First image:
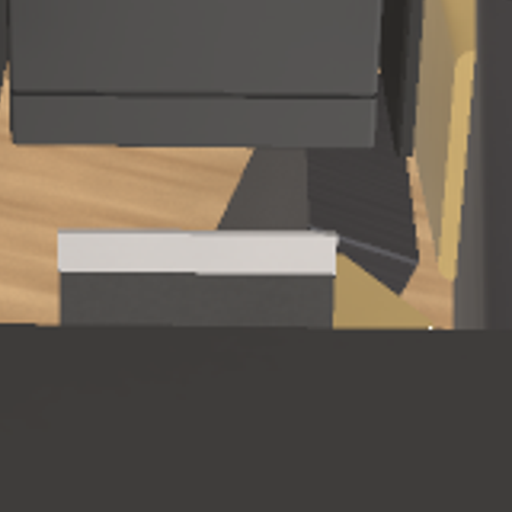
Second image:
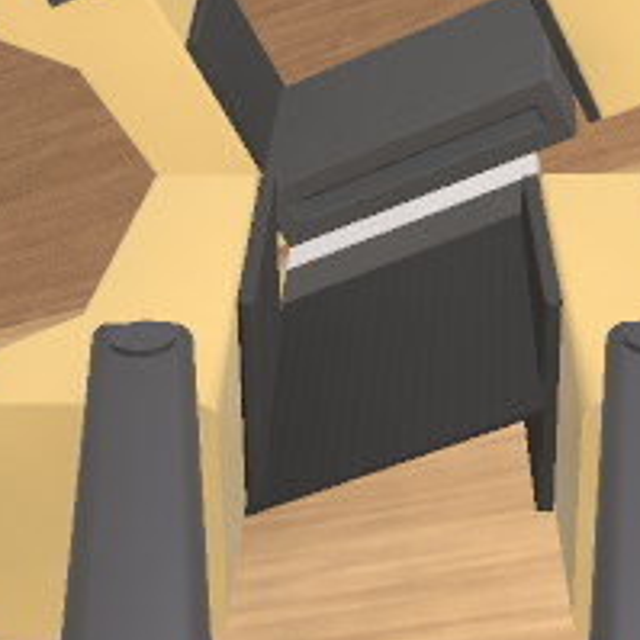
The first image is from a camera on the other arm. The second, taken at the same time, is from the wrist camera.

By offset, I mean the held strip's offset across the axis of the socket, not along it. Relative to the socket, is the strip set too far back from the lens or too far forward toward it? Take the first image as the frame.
Too far forward toward the lens, 1 mm.
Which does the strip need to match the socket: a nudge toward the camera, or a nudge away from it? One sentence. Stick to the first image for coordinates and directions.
It needs a nudge away from the camera.
